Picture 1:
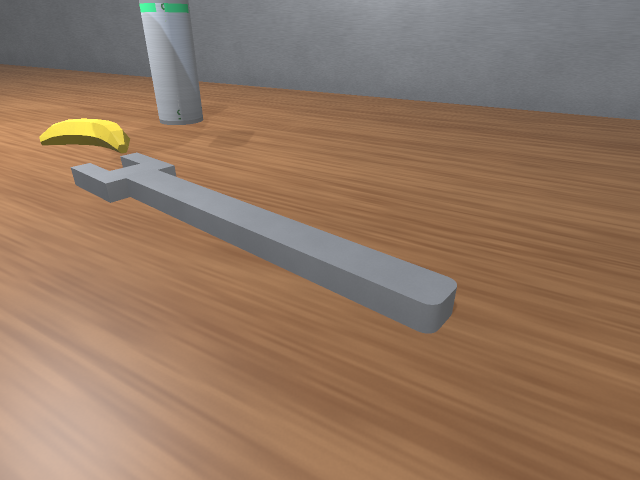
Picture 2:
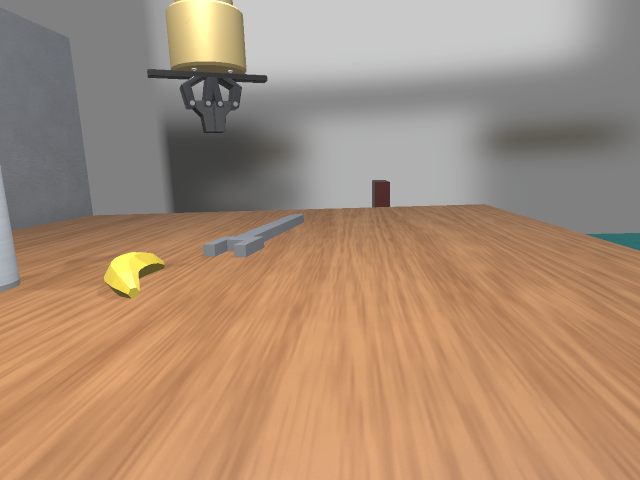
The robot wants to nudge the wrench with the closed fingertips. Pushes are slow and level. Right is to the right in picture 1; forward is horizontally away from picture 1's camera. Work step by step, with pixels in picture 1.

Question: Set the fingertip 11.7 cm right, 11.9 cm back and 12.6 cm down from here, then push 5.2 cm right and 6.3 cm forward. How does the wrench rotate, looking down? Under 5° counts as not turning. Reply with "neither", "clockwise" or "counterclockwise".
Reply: Center of mass: [208, 209]
Path: [180, 228] to [283, 188]
Looking along the push, its line passes 1.3 cm right of the center of mass.
Pushing on the right turns it counterclockwise.
Answer: counterclockwise
